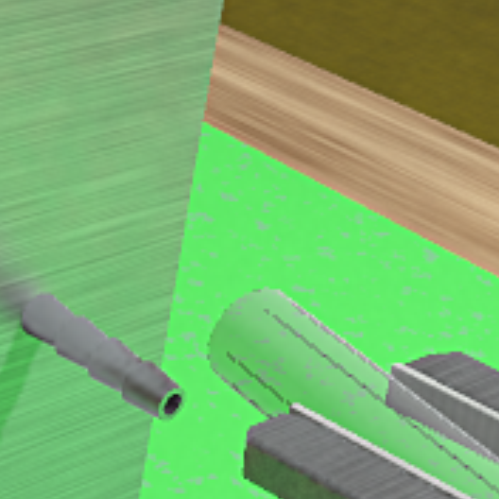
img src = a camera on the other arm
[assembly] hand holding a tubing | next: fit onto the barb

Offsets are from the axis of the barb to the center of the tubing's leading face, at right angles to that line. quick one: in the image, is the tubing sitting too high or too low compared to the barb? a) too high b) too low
a

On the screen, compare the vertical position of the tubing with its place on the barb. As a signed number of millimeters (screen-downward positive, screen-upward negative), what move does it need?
+10.5 mm

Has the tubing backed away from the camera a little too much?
No

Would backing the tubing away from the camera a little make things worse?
No

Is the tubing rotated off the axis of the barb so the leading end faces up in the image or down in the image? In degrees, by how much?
5° up

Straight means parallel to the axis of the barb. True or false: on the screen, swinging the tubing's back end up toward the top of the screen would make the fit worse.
False

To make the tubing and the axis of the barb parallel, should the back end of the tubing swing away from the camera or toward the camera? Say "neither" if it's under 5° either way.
away

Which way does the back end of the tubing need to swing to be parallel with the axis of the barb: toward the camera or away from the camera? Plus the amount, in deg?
9° away
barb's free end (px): [172, 404]
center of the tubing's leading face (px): [249, 334]
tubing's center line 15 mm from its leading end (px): [343, 409]
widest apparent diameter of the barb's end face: 38 px
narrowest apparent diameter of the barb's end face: 21 px
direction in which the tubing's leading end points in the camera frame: [-0.55, -0.51, 0.66]
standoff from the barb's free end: 18.6 mm
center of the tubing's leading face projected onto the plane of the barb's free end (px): [121, 252]
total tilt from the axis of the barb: 10°
